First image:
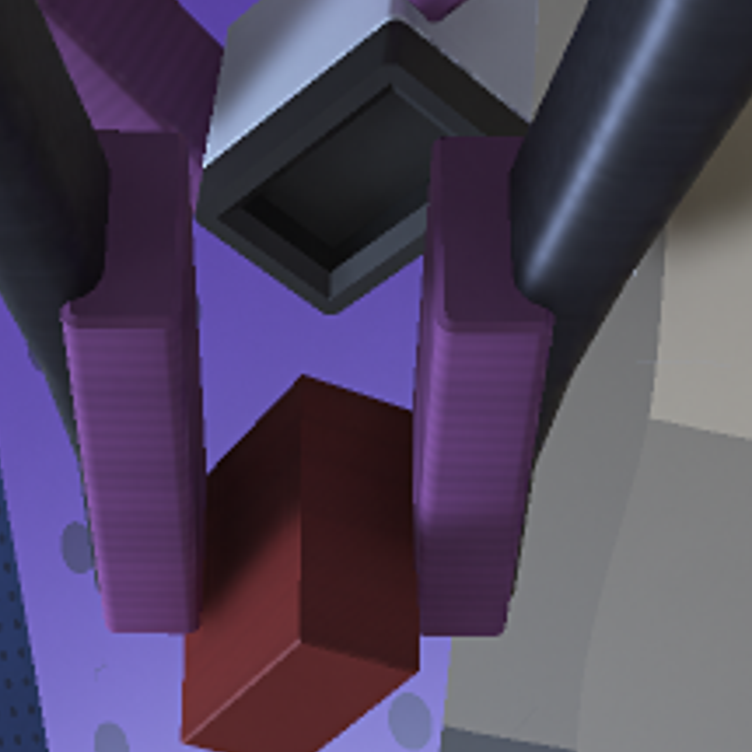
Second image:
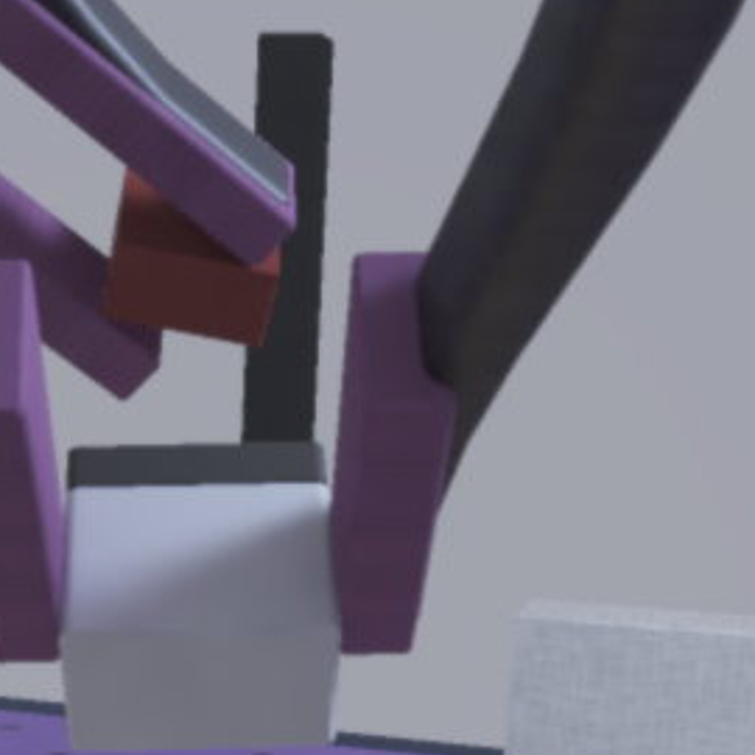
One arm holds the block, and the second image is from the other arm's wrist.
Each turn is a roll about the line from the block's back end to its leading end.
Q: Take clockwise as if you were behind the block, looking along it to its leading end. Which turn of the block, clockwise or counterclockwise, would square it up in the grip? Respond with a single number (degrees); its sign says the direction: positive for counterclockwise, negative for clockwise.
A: +29
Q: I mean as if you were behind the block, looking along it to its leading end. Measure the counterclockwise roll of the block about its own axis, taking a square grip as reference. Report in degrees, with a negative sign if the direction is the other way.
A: -29
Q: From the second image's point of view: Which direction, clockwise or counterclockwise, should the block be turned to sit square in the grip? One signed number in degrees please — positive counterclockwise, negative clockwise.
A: -29
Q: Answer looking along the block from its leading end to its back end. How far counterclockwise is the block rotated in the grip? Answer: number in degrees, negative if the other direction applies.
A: +29
